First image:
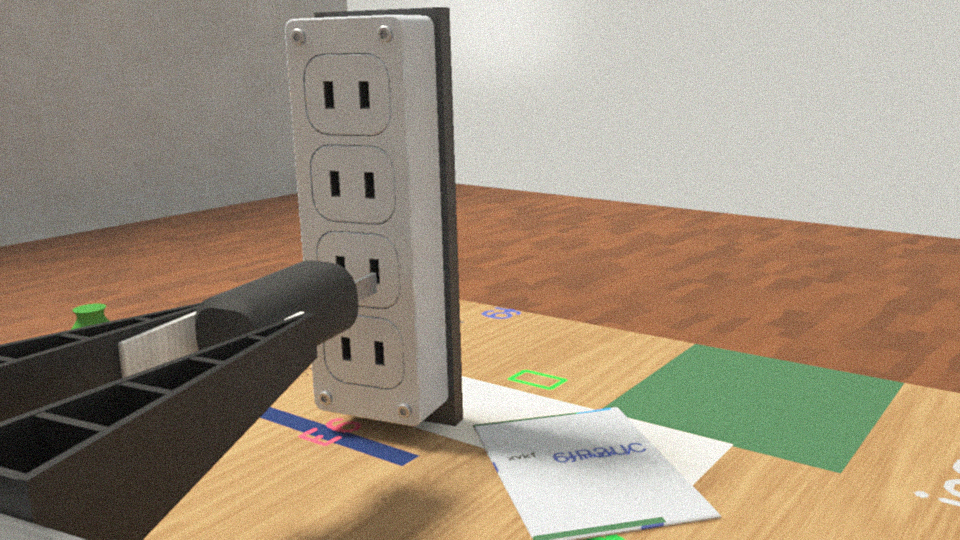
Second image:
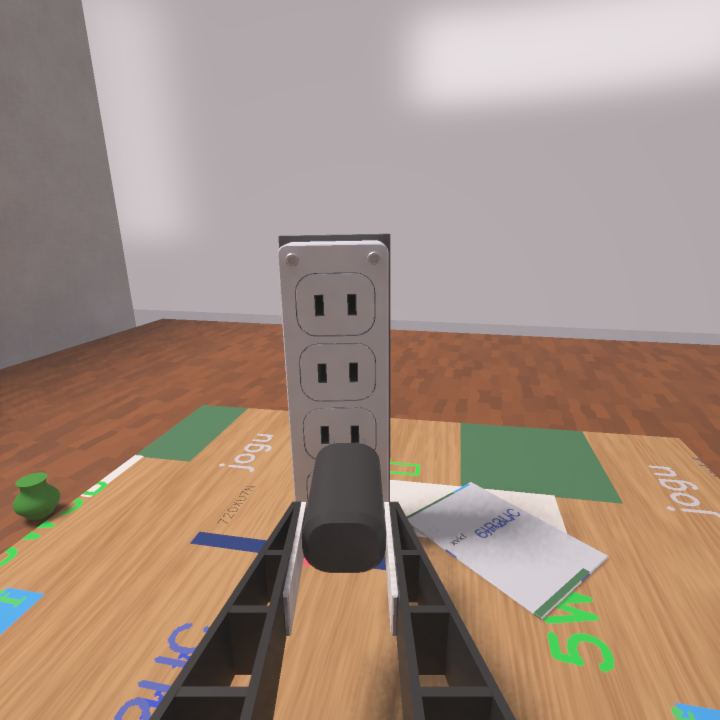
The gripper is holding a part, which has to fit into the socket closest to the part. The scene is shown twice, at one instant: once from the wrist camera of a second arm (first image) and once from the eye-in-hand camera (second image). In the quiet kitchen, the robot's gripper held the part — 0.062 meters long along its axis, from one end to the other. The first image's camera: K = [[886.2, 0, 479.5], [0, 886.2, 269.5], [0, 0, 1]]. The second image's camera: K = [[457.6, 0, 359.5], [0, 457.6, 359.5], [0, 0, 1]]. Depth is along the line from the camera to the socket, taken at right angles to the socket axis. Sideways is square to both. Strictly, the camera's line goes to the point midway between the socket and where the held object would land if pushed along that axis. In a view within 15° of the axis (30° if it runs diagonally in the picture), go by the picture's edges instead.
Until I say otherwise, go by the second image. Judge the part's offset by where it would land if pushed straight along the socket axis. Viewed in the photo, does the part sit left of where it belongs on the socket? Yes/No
No

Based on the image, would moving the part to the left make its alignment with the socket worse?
No

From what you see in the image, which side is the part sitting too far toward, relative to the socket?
The right

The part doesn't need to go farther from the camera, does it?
No, it doesn't.

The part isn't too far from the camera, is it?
Yes, it is.

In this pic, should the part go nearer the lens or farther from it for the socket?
Nearer
